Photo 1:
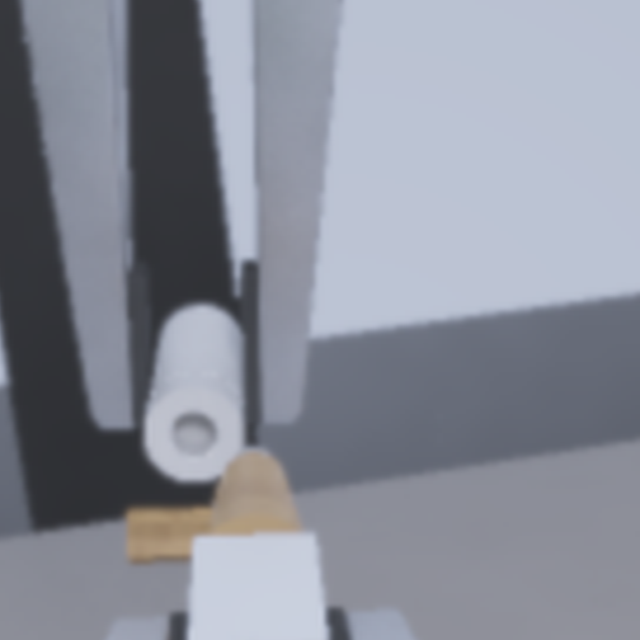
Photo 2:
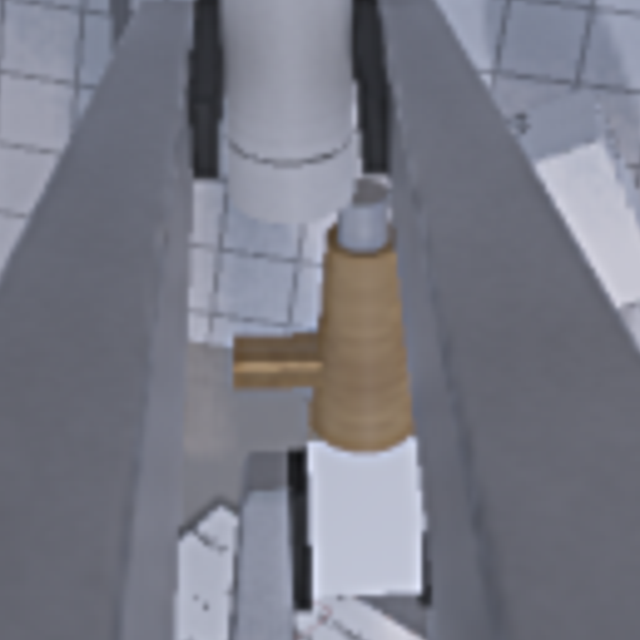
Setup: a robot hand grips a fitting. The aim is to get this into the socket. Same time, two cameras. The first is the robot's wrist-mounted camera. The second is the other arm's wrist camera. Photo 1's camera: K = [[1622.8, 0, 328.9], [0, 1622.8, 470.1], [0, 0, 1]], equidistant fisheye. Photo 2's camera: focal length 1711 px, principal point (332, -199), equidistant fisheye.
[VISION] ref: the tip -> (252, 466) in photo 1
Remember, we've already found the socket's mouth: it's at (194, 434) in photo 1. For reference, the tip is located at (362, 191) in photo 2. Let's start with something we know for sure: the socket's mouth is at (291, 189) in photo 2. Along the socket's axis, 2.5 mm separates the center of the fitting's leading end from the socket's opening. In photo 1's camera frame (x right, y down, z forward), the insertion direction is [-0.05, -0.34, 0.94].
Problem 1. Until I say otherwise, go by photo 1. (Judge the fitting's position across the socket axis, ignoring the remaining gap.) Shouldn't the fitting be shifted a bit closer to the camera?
Yes

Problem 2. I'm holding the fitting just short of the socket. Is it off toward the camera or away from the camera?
It's off away from the camera.

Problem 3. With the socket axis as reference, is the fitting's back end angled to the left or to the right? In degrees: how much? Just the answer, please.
0°

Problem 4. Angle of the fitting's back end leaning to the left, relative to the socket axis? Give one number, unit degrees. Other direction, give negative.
0

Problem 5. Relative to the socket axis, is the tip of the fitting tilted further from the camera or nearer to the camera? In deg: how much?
nearer, 1°
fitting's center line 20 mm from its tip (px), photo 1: (254, 534)
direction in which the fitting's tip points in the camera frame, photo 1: [-0.05, -0.35, 0.93]
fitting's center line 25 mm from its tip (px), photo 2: (364, 396)
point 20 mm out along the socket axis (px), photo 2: (296, 361)
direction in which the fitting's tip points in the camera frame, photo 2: [-0.02, -0.94, -0.35]
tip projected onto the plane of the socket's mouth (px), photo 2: (362, 169)
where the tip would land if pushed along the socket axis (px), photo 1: (252, 459)

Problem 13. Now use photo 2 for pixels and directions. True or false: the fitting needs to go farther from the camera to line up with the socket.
False

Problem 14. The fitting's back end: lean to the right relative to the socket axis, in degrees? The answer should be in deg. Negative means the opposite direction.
0

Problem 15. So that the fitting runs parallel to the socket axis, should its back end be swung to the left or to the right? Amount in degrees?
0°

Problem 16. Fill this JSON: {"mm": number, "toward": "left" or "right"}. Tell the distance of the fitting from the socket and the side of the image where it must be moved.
{"mm": 7, "toward": "left"}

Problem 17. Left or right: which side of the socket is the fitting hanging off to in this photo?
right
